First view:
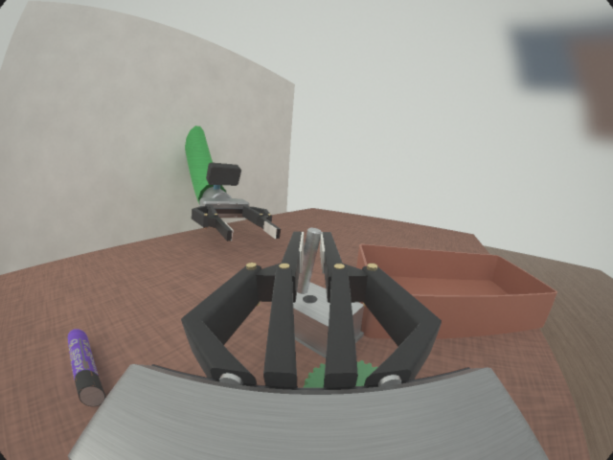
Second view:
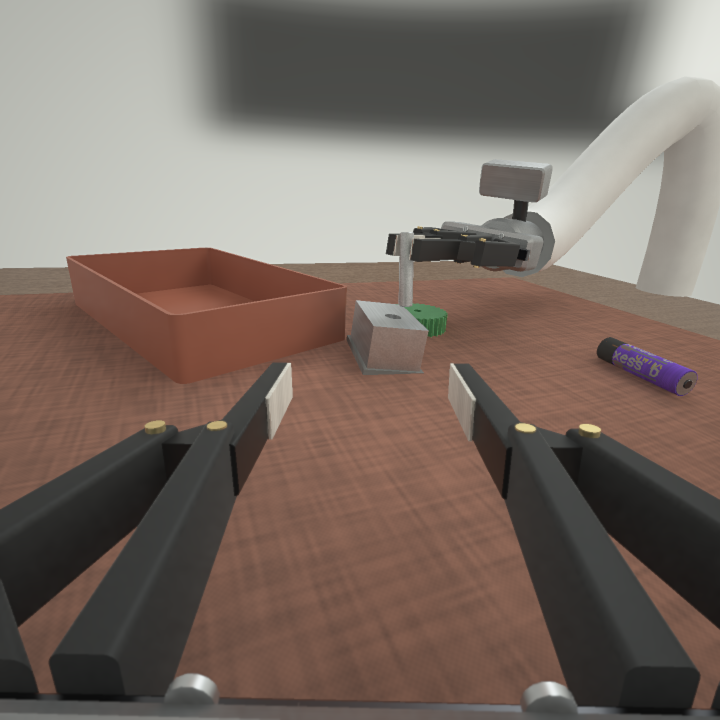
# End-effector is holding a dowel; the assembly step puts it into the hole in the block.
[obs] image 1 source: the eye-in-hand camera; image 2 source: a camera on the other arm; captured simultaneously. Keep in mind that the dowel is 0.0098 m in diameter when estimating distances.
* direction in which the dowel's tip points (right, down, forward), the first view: [-0.20, 0.93, 0.30]
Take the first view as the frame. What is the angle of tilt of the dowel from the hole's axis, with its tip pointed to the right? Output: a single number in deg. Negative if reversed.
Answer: -11.5
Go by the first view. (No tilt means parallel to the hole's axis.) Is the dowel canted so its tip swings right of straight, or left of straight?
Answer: Left
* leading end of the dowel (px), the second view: (405,306)
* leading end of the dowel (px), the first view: (301,291)
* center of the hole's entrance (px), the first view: (310,299)
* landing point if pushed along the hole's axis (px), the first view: (301,301)
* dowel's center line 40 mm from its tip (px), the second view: (406,246)
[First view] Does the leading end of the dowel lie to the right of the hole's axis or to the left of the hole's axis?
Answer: left
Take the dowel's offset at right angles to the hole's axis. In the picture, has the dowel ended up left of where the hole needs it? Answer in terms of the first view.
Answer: Yes
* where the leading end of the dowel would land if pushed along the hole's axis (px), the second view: (403,318)
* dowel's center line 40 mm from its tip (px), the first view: (312,242)
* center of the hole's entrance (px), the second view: (393,316)
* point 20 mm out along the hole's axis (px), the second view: (398,288)
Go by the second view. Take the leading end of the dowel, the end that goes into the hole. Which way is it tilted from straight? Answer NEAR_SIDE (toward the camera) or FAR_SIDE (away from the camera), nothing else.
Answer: NEAR_SIDE
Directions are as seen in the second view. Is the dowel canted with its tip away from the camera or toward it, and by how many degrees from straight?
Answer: Tip toward the camera, 6.2°
